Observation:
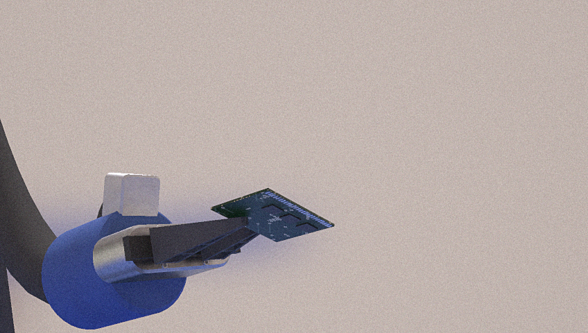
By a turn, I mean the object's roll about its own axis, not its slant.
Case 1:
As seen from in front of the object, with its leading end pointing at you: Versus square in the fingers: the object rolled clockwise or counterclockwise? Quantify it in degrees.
clockwise, 23°

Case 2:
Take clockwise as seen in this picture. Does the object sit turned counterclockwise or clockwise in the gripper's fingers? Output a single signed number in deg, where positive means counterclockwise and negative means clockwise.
-23
